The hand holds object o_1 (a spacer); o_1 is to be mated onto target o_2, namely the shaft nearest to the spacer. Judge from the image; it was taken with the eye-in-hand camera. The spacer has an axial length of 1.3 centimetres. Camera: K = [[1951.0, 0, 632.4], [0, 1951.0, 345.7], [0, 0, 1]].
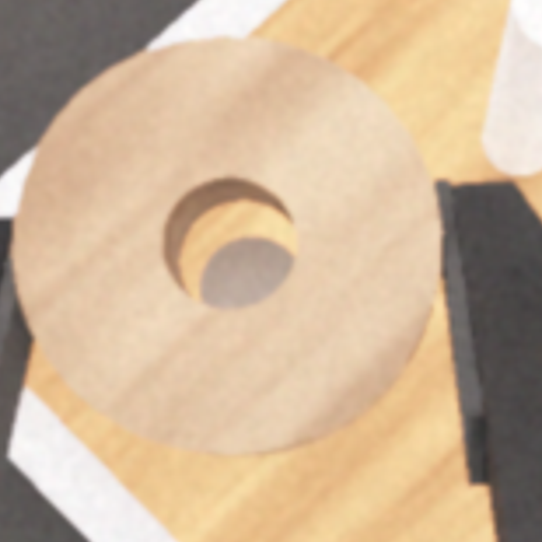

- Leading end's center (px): (243, 262)
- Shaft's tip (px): (252, 287)
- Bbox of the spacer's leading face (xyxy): [44, 71, 437, 455]
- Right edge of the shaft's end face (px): (305, 288)
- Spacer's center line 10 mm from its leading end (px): (232, 247)
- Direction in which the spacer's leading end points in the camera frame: [-0.12, 0.08, 0.99]
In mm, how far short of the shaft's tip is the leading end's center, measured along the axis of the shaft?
Hard to tell from nearly end-on: roughly 0 to 11 mm. A look from the side would settle it.
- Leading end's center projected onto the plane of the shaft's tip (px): (244, 264)
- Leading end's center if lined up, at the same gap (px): (251, 285)
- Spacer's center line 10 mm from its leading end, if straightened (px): (232, 247)
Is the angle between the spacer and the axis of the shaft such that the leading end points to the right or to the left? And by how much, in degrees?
0°
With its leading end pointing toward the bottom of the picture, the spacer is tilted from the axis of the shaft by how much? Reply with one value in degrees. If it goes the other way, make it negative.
0
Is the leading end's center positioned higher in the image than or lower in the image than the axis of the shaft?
Higher
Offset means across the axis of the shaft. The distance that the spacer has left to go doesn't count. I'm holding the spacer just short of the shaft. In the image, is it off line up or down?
up
